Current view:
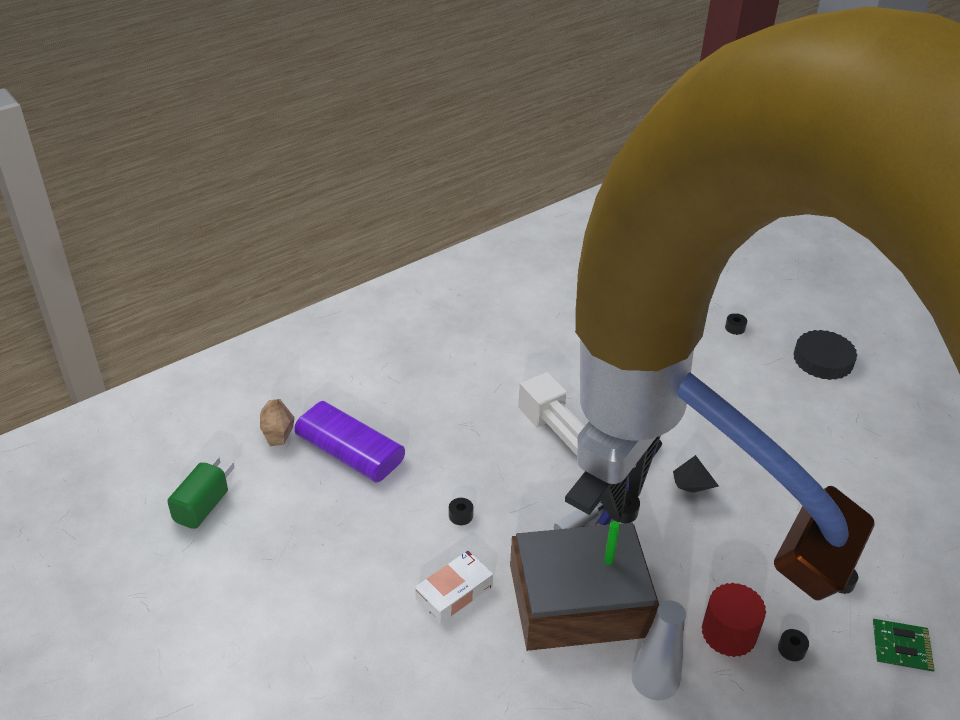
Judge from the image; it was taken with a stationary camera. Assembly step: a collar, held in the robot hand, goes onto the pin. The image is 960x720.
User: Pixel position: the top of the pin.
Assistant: (614, 524)
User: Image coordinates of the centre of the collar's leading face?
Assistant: (623, 511)
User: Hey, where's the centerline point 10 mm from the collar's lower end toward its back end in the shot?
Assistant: (625, 502)
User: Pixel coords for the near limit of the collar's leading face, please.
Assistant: (621, 523)
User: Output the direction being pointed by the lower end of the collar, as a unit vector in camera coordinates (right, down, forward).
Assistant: [-0.02, 0.71, 0.70]
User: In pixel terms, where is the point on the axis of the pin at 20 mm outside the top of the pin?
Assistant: (618, 504)
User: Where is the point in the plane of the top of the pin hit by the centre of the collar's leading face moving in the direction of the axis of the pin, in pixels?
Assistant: (621, 525)
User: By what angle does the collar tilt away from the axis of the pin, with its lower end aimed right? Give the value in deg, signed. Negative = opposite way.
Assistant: 0
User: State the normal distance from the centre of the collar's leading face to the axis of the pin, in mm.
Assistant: 4.3 mm
